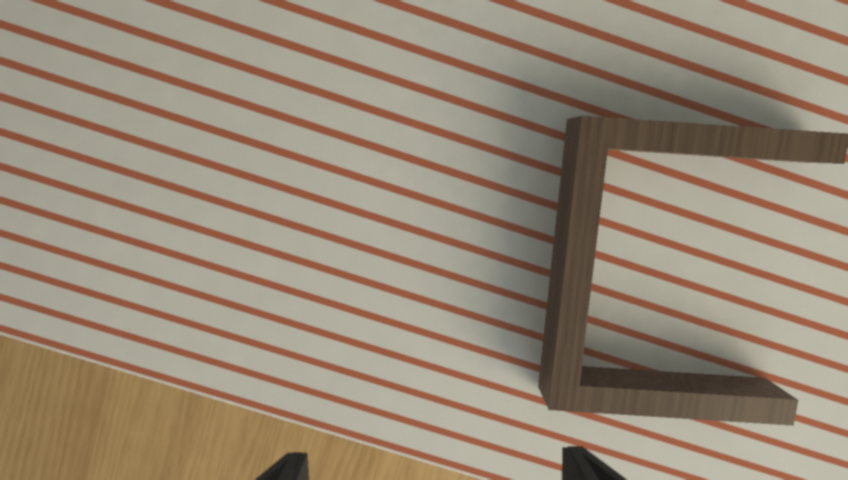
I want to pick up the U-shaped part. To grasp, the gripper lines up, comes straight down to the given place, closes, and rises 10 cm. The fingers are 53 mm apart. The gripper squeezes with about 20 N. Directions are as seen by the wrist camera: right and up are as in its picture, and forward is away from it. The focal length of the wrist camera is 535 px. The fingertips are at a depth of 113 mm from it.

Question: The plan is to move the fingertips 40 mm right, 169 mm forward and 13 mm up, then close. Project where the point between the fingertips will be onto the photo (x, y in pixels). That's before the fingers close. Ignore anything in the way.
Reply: [505, 306]

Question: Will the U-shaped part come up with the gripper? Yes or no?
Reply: No
